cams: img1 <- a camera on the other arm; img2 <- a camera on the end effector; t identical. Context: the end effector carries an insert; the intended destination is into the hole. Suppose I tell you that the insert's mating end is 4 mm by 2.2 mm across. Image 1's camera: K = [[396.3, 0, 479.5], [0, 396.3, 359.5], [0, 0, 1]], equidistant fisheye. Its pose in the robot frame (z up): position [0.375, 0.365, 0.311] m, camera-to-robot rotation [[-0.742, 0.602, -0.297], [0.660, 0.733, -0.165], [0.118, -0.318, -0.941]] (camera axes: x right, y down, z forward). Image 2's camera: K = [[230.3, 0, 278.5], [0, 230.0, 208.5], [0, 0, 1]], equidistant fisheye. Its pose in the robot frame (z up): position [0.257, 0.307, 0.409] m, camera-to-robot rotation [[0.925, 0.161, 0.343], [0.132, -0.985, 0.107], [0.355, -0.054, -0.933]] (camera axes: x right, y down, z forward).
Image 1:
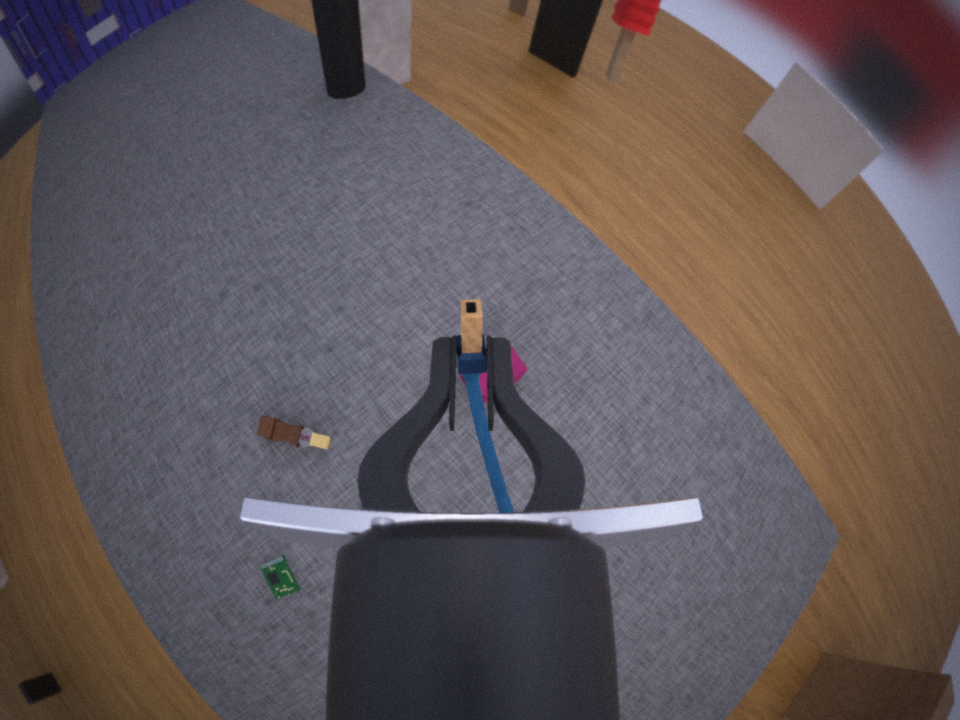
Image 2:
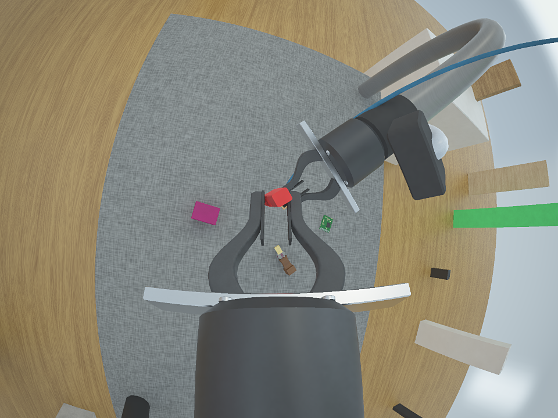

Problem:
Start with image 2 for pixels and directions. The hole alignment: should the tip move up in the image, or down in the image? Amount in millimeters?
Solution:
Down, 22 mm

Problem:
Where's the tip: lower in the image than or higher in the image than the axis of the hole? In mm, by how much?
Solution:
Higher, 22 mm

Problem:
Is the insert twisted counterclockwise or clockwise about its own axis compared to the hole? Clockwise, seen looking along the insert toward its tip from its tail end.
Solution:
Clockwise

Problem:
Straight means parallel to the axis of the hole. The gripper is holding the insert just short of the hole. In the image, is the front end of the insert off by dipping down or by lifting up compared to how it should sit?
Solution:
down

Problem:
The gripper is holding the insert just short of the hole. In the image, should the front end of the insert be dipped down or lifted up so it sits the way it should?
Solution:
up

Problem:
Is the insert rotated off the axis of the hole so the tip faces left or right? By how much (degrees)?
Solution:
Left, 7 degrees

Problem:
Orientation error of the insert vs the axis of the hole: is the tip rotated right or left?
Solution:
Left

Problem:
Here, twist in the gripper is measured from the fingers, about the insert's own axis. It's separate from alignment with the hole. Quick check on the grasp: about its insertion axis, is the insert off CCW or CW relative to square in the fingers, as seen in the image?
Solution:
CCW
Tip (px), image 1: (611, 80)
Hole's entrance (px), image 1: (471, 307)
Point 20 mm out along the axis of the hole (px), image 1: (471, 246)
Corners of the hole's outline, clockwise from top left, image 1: (465, 302), (475, 301), (476, 312), (466, 312)
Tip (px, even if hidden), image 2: (267, 197)
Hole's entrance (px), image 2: (285, 205)
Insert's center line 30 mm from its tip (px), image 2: (278, 197)
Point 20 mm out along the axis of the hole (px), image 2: (288, 211)
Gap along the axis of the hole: 63 mm
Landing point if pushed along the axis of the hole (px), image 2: (264, 182)
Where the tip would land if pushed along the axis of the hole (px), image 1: (571, 301)
